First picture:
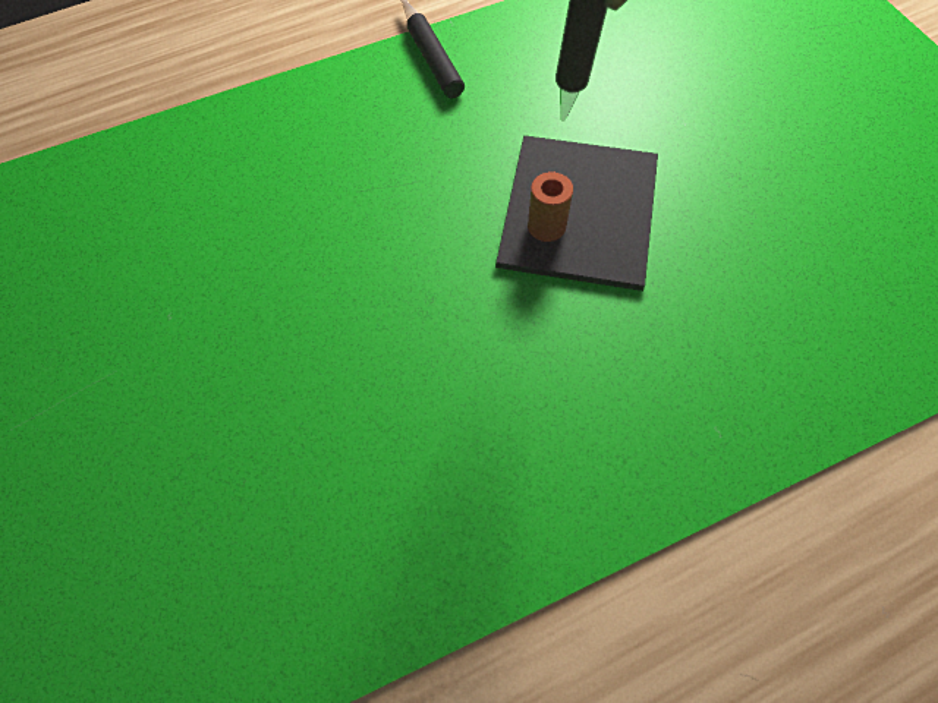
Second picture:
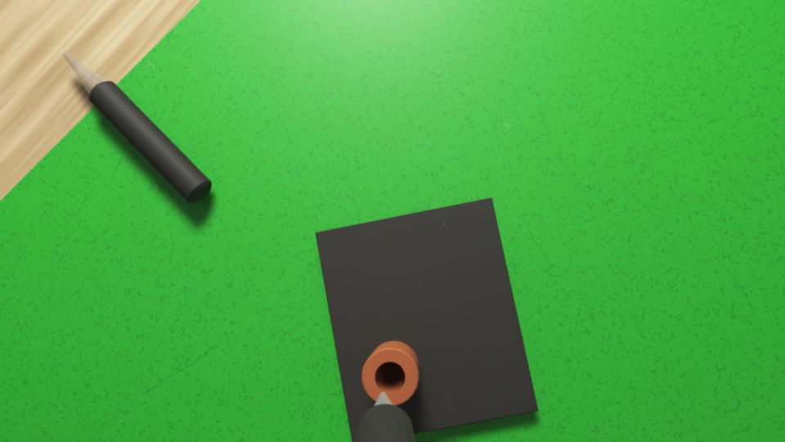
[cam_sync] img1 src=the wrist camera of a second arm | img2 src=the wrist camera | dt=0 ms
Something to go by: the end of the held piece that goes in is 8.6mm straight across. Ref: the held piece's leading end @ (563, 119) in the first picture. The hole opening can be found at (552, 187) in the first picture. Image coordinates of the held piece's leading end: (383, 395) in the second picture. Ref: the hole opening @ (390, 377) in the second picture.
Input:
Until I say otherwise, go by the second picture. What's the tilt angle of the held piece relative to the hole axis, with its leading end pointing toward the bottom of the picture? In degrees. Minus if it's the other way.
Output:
-8
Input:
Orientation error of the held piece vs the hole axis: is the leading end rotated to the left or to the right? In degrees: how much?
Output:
left, 5 deg
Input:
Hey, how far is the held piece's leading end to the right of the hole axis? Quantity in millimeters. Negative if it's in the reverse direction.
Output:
0.2
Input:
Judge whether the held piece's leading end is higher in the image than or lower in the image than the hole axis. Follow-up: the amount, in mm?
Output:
higher, 1.1 mm
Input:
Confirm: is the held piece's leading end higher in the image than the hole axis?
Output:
yes
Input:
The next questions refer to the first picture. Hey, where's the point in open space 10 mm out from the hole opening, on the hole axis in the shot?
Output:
(554, 171)
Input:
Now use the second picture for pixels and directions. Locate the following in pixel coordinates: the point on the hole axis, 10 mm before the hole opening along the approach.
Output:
(388, 382)
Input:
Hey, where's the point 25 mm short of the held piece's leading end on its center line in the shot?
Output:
(385, 435)
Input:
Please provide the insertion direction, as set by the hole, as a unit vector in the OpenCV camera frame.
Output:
[0.05, 0.12, 0.99]
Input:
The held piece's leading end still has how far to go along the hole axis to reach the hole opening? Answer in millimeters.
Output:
37.8 mm
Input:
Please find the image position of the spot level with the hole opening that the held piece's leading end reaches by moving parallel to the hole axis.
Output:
(390, 373)
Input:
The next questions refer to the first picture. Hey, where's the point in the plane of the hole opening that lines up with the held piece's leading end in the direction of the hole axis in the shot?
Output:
(553, 186)
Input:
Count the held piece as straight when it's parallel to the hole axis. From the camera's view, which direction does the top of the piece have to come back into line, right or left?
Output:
Left
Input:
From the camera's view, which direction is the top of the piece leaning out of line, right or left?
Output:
Right
